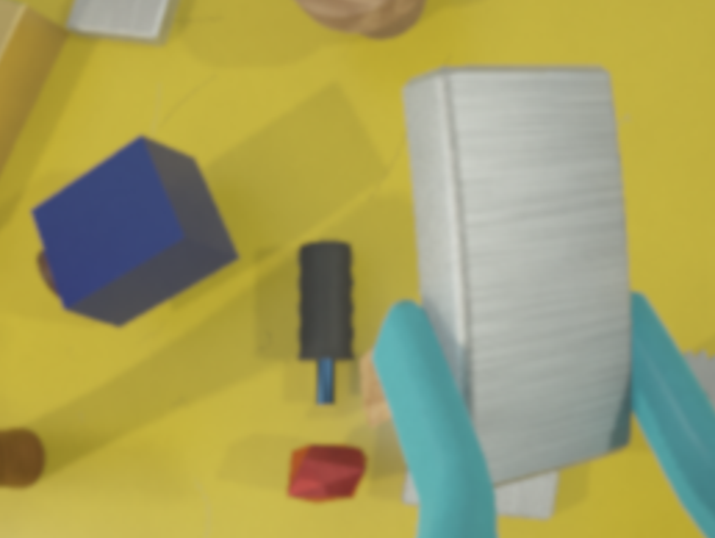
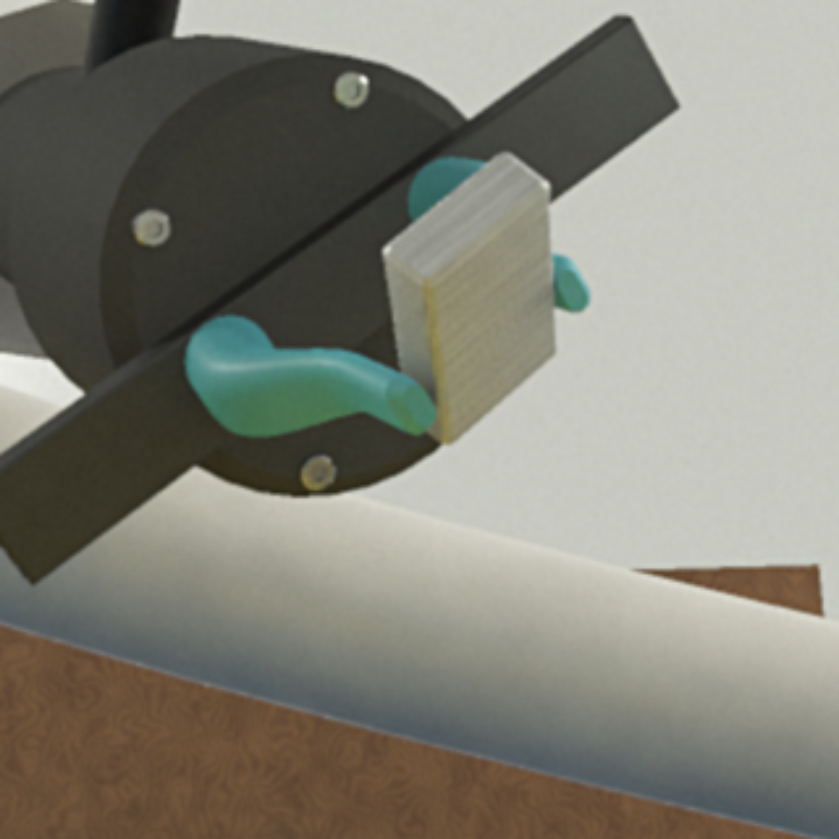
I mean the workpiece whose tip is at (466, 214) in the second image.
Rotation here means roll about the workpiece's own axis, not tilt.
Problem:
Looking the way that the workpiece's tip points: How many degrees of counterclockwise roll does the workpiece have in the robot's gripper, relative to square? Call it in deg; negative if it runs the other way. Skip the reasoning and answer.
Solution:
-6

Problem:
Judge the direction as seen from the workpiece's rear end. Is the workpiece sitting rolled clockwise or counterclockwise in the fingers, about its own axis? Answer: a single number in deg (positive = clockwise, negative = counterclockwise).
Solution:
6

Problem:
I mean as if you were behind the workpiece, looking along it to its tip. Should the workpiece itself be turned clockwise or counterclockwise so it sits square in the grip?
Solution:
counterclockwise

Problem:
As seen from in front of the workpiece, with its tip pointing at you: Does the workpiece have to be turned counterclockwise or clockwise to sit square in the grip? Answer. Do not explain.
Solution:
clockwise
